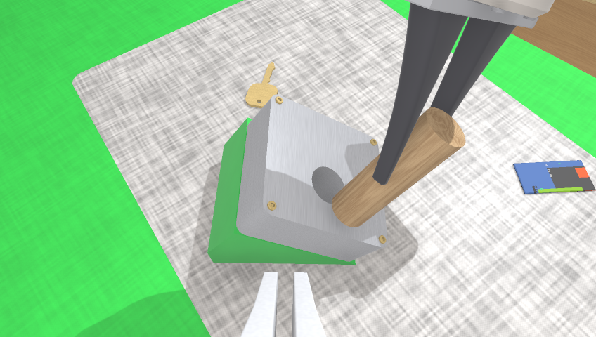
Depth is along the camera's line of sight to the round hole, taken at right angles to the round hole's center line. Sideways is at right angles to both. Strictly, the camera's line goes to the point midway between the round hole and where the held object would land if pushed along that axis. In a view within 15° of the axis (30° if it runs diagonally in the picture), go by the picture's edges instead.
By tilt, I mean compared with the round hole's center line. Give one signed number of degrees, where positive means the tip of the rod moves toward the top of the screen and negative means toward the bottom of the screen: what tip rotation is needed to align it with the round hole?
8
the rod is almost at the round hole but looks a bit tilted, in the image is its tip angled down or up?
its tip is angled down.
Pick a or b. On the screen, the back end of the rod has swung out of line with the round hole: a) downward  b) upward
b
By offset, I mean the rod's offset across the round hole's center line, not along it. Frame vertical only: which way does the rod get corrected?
Toward the top
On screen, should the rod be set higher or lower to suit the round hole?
higher
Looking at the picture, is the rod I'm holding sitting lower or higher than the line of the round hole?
lower
